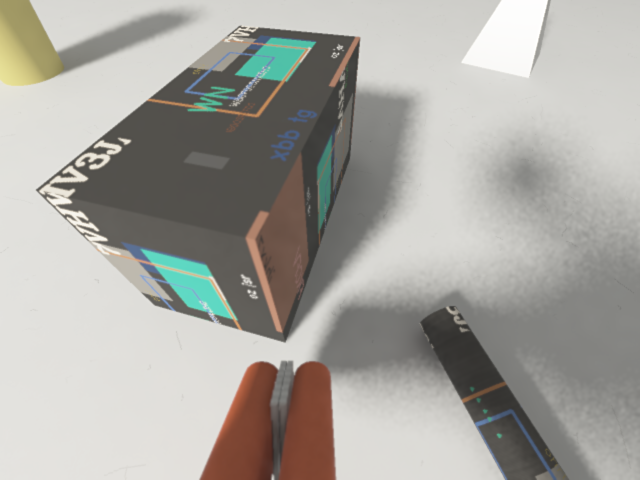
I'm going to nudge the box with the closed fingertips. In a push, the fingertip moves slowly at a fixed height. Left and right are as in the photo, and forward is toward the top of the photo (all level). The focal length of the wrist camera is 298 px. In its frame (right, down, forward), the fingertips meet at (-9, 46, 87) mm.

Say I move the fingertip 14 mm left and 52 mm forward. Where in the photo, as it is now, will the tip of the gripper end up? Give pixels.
(261, 251)

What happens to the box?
It slides along with almost no turn.

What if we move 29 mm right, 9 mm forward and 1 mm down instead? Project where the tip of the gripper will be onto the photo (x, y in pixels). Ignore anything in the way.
(383, 364)

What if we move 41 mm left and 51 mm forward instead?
(193, 254)

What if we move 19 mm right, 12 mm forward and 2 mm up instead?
(352, 352)

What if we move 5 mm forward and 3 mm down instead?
(290, 379)
